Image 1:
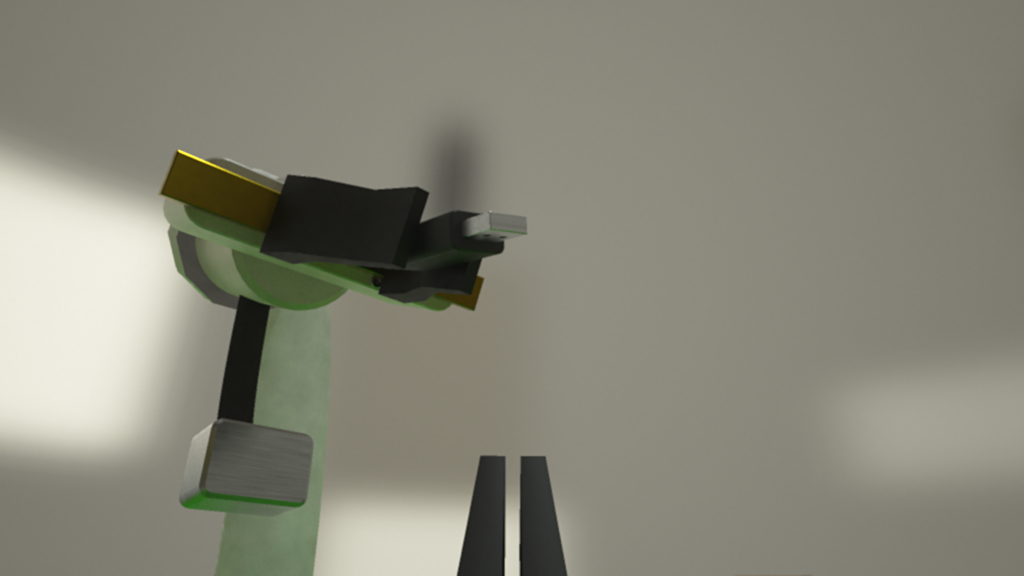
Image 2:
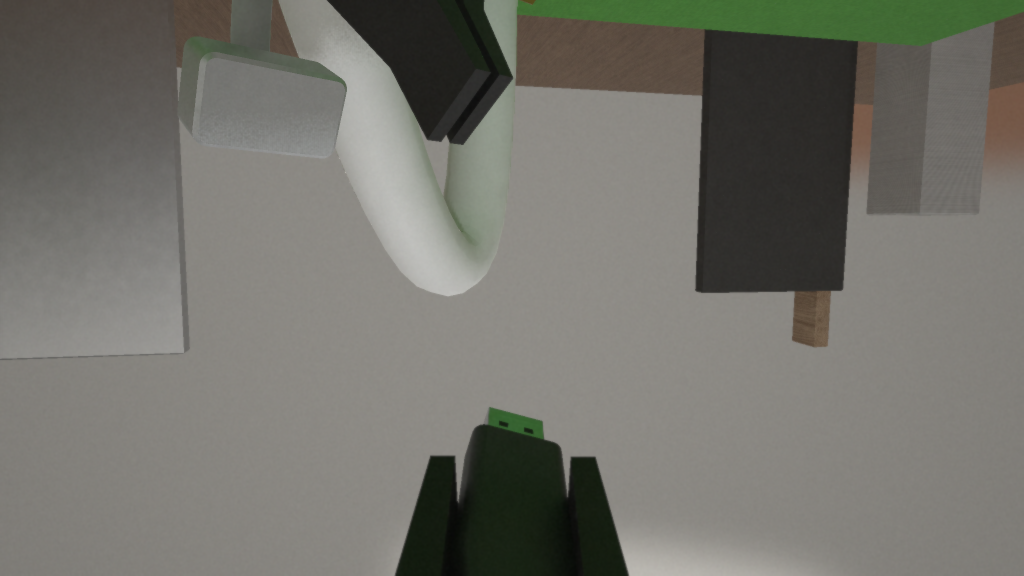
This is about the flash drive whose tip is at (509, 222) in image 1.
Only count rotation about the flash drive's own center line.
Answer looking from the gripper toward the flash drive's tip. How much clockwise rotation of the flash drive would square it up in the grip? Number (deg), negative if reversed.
-16
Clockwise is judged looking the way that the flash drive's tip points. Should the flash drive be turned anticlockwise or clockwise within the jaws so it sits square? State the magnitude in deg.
anticlockwise, 16°
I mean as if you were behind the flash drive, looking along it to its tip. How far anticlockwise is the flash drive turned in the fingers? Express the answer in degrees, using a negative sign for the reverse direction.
-16
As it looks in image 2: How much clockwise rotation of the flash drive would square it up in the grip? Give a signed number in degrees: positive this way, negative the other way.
-16
